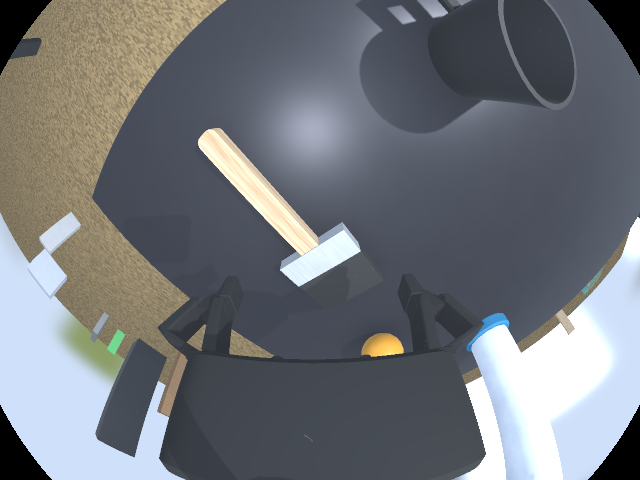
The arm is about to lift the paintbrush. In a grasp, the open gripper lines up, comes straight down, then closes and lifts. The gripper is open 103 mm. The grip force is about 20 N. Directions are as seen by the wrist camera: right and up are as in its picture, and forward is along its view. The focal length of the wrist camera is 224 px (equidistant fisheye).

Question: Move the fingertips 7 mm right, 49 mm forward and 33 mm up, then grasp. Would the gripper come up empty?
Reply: No.

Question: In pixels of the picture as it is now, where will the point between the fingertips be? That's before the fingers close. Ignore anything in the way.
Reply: [328, 234]
